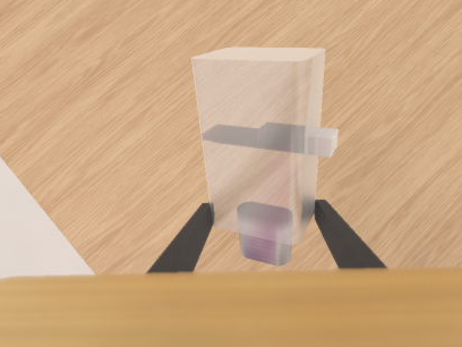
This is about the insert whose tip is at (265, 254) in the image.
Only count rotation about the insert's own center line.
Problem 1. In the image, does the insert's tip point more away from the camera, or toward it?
Away
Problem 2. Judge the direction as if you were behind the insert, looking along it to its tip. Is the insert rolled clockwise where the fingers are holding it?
Yes
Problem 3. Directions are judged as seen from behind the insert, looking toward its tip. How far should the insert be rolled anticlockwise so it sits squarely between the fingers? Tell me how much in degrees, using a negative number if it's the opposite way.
23.0
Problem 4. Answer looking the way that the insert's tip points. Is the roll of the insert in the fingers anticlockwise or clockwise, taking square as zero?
Clockwise
